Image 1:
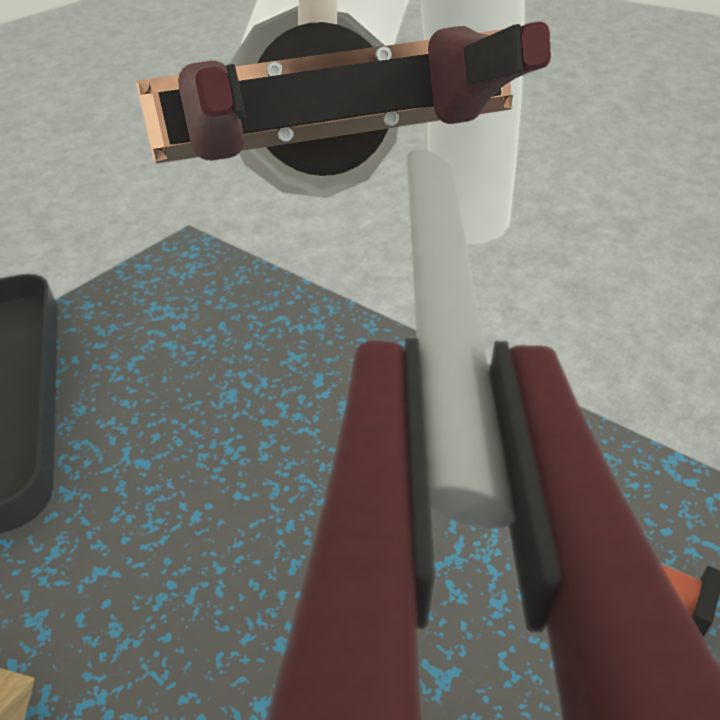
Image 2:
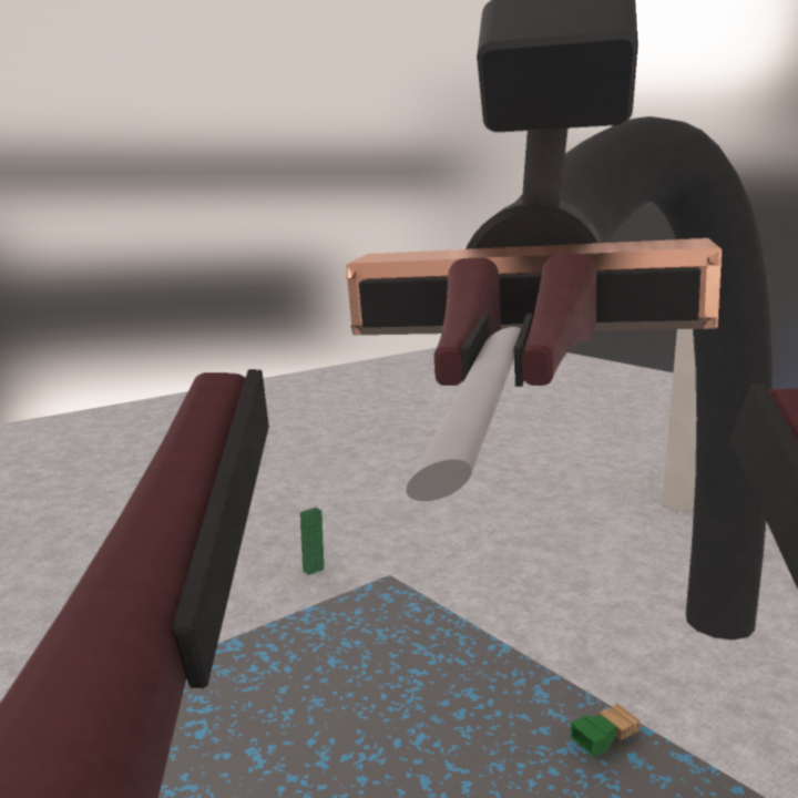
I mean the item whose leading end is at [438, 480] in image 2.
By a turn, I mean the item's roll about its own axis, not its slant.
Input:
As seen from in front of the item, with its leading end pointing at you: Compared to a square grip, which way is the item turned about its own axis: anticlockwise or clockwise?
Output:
Anticlockwise
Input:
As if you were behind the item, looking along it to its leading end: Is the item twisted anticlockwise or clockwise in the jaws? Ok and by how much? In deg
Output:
Clockwise, 26.5°
